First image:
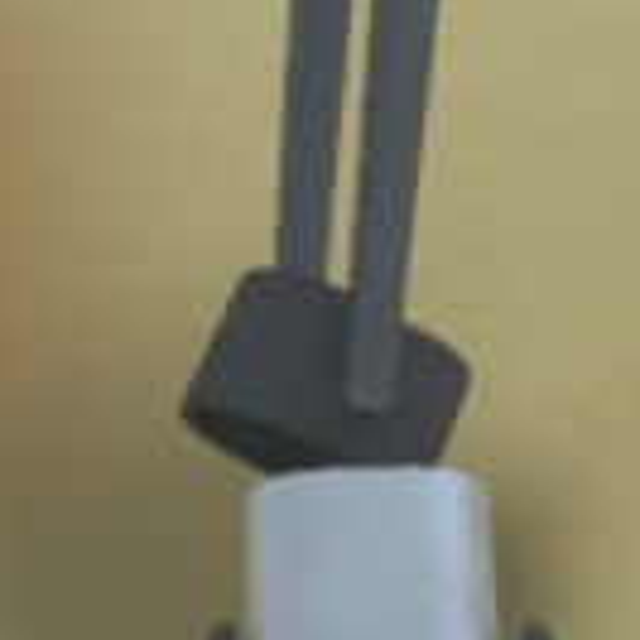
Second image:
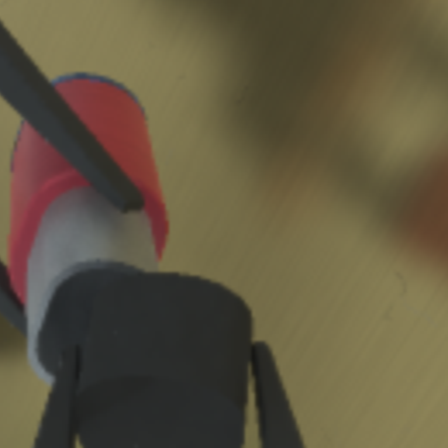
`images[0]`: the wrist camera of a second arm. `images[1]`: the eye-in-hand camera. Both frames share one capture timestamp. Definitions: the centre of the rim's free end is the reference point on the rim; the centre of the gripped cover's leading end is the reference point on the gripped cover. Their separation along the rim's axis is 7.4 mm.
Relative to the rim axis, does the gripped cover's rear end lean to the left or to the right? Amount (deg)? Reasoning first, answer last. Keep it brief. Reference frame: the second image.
Leading end at (173,331)
10 mm back along its center line: (165,391)
If it were straight, that would be at (181,373)
The difference has a component of 18.7 px to the left
At about 7.53 px/mm, that's 18.7 / 7.53 = 2.5 mm
Its rear end leans asin(2.5 / 10) = 14° that way, so its leading end points to the right
=> 14° left
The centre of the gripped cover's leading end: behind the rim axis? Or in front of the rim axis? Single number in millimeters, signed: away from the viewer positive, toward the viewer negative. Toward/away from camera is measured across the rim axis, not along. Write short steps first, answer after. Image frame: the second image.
The second image: leading end at (173,331), rim at (96,330)
The first image: leading end at (296,464), rim at (367,499)
Let g be the gap along the axis, d the offset away from the second image's camera, and s the offset to the right in the second image
s ≈ 10.8 mm
In the second image it looks 1.3 mm out along the axis: 0.56 g + 0.82 d - 0.05 s = 1.3
In the first image it looks 4.2 mm out along the axis: 0.94 g - 0.15 d - 0.3 s = 4.2
Solving: g = 7.5 mm, d = -2.9 mm
=> -2.9
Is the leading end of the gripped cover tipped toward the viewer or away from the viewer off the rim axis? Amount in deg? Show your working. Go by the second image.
If it were straight, the gripped cover would be seen about 35° from end-on
It's seen about 56° from end-on
Its rear end leans 56 - 35 = 21° away from the viewer, so its leading end points toward the viewer
=> 21° toward
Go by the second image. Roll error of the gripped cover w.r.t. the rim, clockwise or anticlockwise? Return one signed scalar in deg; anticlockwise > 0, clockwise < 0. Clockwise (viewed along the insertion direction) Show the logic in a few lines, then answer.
Across its leading end, its midline runs from (94,325) to (252,337)
Matched to the rim, that would run from (97,310) to (247,351)
So it's rolled about 20° anticlockwise
=> 20
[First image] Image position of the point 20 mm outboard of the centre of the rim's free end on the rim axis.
(359,324)
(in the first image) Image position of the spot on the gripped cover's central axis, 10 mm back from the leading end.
(331,384)
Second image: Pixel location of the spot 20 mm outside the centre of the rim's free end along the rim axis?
(104,413)
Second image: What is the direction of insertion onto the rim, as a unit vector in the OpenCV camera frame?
[-0.10, -0.25, 0.96]
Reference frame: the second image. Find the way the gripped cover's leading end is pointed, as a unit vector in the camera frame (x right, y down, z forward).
[0.12, -0.58, 0.81]
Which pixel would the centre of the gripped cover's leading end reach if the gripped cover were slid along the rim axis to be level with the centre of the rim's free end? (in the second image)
(167,303)
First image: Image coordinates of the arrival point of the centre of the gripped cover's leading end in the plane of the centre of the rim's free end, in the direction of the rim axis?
(298,528)
